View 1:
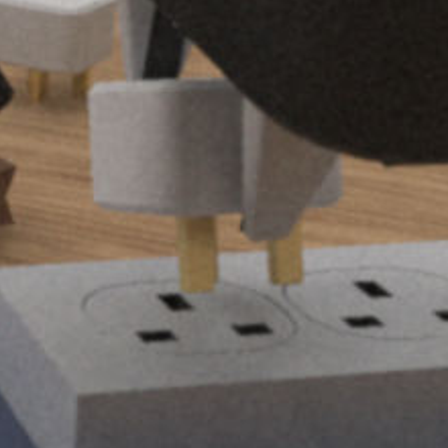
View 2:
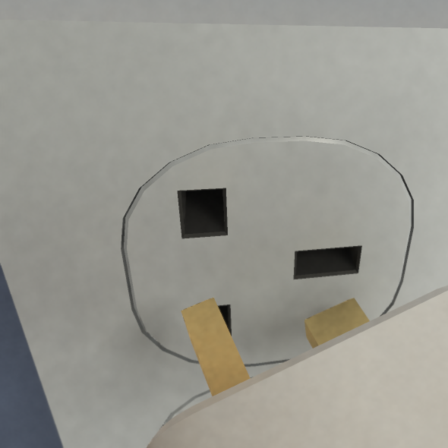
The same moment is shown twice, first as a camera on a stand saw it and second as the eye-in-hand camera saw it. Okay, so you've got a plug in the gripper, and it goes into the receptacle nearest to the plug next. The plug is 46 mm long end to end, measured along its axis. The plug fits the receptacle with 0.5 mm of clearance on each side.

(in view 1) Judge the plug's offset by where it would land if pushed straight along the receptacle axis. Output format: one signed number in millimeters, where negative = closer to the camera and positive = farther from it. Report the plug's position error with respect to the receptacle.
3
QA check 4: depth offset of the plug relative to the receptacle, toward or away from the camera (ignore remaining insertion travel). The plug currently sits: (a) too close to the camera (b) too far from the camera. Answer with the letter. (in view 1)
b
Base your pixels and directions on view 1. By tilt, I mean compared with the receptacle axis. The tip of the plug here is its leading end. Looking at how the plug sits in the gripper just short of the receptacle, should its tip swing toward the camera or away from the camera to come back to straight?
Its tip should swing 15.1° away from the camera.
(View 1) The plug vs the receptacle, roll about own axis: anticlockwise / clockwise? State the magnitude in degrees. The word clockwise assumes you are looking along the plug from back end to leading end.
Anticlockwise, 7.4 degrees
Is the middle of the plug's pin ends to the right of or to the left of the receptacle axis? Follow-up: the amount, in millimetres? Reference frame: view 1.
Right, 6 mm
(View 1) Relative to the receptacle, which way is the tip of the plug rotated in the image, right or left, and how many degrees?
Right, 6.9 degrees
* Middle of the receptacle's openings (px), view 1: [188, 315]
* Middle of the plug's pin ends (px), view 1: [219, 284]
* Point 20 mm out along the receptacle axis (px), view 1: [194, 230]
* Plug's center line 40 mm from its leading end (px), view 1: [210, 103]
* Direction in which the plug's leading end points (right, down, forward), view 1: [0.04, 1.00, -0.04]
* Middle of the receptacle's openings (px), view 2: [276, 267]
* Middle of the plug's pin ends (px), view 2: [281, 336]
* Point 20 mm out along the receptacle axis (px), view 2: [292, 388]
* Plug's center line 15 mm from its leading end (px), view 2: [327, 425]
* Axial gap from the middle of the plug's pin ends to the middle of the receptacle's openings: 7 mm
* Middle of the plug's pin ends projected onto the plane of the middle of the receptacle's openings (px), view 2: [276, 299]
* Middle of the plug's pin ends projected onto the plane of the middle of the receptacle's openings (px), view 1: [217, 313]
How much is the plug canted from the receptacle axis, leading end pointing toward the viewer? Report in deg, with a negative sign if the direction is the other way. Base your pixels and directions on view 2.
1.6
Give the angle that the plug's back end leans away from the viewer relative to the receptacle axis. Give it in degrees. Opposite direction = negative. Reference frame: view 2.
1.6
